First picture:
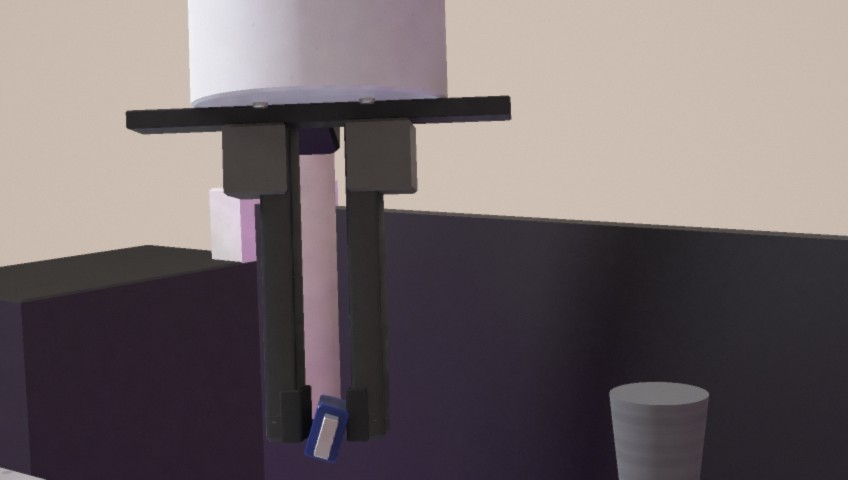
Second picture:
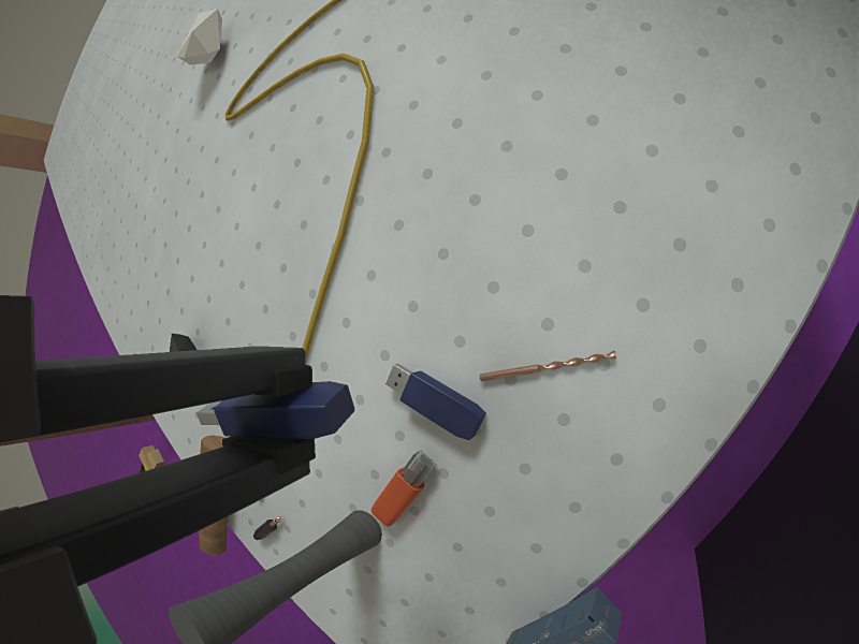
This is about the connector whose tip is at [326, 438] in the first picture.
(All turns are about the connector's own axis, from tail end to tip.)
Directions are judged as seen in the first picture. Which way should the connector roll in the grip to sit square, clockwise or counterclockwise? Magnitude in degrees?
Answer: Counterclockwise, 18°
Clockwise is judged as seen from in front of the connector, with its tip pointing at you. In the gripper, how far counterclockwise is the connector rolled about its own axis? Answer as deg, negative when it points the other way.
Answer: -18
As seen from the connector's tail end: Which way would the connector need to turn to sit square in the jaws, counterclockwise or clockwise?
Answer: Clockwise
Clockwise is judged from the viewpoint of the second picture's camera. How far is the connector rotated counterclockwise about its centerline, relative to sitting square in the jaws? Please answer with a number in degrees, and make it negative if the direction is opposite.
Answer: 18
